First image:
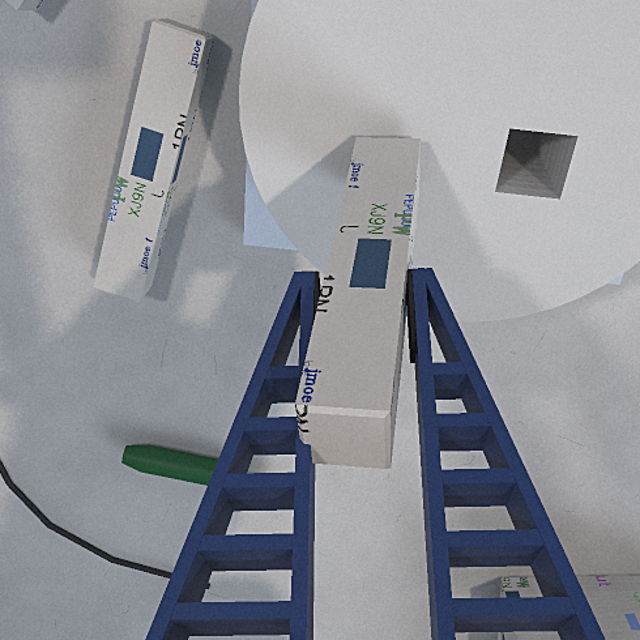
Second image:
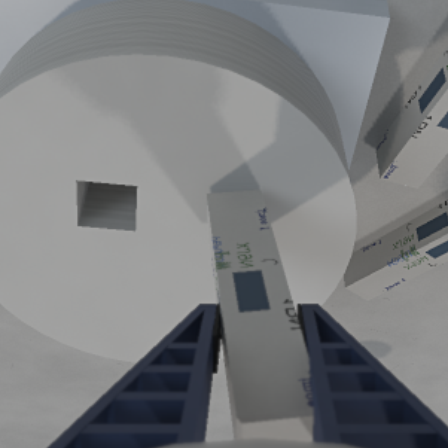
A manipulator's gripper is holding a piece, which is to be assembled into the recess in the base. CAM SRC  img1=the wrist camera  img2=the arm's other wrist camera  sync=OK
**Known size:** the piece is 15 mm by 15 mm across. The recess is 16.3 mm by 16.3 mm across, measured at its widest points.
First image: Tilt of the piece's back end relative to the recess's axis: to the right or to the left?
Left
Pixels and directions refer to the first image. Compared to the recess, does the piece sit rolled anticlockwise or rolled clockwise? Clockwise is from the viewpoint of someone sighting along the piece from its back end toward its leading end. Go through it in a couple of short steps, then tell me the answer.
Across its leading end, its midline runs from (361, 163) to (416, 164)
Matched to the recess, that would run from (361, 159) to (416, 167)
So it's rolled about 8° anticlockwise
=> Anticlockwise
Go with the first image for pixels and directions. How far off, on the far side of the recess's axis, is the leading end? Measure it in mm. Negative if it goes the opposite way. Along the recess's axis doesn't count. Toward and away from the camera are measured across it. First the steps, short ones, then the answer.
The first image: leading end at (388, 163), recess at (535, 164)
The second image: leading end at (234, 213), recess at (106, 206)
Let g be the gap along the axis, d the offset away from the first image's camera, and s the offset to the right in the first image
s ≈ -33.7 mm
In the first image it looks -15.2 mm out along the axis: 0.43 g + 0.88 d + 0.18 s = -15.2
In the second image it looks -5.7 mm out along the axis: 0.64 g - 0.64 d + 0.42 s = -5.7
Solving: g = 1.9 mm, d = -11.3 mm
=> -11.3
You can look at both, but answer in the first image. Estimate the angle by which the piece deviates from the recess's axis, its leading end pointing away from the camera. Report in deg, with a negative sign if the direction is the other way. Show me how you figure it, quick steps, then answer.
Leading end at (388, 163)
50 mm back along its center line: (366, 303)
If it were straight, that would be at (392, 269)
The difference has a component of 30.0 px further from the camera
At about 4.55 px/mm, that's 30.0 / 4.55 = 6.6 mm
Its back end leans asin(6.6 / 50) = 8° that way, so its leading end points nearer to the camera
=> -8
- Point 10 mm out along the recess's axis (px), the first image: (543, 181)
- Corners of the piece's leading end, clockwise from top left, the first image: (360, 138), (417, 139), (416, 188), (362, 186)
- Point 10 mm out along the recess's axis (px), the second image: (101, 230)
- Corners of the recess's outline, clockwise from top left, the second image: (76, 180), (137, 186), (135, 231), (77, 226)
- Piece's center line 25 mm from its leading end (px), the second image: (244, 263)
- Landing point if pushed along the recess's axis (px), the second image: (234, 209)
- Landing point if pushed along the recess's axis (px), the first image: (388, 160)
